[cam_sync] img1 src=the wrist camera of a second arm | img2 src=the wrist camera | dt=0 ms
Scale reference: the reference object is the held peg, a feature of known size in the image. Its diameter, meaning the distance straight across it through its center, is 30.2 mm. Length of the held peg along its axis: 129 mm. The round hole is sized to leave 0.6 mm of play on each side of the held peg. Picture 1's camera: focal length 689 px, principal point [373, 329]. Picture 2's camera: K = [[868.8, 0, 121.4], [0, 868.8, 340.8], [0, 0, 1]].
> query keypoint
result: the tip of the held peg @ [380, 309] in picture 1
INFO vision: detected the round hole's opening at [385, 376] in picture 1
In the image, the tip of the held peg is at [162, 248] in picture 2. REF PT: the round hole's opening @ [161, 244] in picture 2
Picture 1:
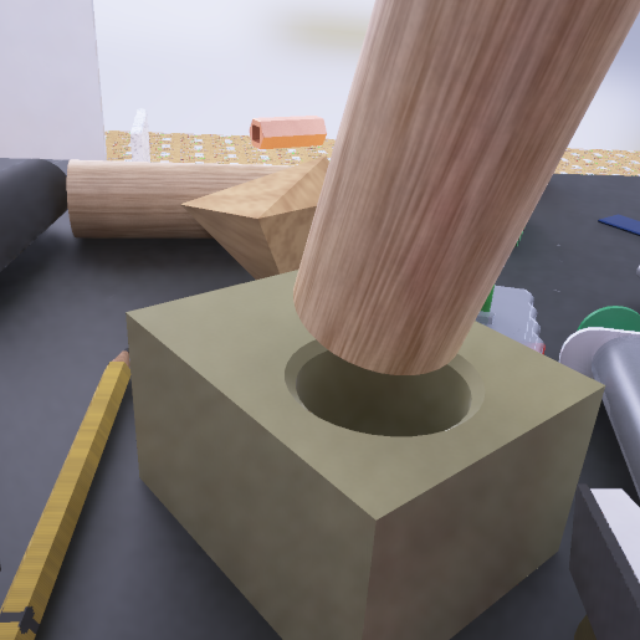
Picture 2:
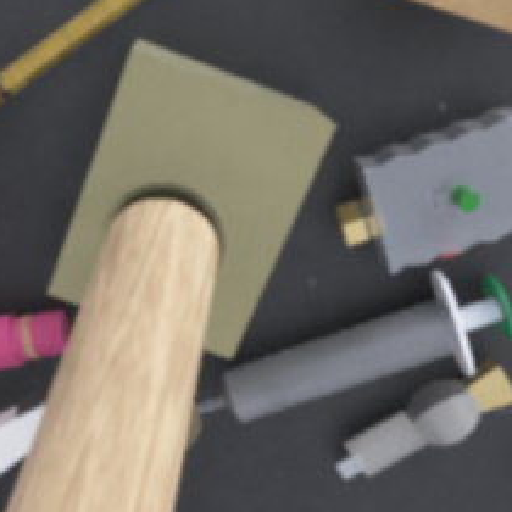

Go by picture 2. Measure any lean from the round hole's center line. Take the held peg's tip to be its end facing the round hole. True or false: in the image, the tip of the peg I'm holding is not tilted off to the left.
True
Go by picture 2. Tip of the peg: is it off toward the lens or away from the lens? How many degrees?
Toward the lens, 18°
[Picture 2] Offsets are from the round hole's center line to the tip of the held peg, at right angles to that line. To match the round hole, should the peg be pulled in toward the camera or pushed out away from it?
Pushed out
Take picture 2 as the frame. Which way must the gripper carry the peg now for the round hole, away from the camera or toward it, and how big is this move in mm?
Away from the camera, 2.5 mm.
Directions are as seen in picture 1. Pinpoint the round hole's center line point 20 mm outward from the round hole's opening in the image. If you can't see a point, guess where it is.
[396, 272]
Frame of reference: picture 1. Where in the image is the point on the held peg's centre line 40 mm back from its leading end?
[468, 90]
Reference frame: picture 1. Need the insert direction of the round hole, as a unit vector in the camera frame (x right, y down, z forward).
[-0.09, 0.89, 0.46]
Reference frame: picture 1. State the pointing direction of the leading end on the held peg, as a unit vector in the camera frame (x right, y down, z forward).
[-0.29, 0.71, 0.65]
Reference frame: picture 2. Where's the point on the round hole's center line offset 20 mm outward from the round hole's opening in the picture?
[160, 265]
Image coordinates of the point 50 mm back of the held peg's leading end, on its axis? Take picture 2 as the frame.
[129, 370]
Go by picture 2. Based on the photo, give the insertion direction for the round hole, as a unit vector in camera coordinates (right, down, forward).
[0.06, -0.38, 0.92]
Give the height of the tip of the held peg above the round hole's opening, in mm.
12.4 mm
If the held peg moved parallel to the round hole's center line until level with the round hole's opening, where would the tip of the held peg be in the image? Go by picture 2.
[162, 236]
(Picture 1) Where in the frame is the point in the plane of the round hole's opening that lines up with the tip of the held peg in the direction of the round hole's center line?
[373, 371]
